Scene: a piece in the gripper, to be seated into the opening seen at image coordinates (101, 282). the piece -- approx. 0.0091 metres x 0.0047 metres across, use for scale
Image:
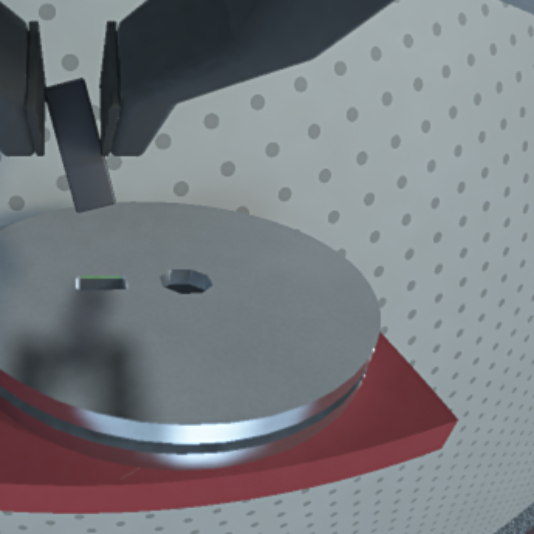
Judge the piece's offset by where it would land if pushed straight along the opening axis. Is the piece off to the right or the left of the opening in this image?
The left
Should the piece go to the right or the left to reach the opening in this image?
The right
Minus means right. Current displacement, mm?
2 mm
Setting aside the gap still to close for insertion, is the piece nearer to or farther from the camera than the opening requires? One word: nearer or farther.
farther
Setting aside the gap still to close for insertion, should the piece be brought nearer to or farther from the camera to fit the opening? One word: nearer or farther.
nearer
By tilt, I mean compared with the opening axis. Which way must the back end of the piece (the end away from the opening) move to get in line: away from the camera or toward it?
Toward it
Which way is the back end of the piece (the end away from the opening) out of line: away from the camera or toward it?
Away from the camera
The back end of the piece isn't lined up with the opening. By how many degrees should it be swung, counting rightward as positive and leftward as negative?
+15°
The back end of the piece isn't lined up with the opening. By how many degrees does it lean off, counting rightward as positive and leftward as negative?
-15°
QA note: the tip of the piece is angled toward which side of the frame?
Right
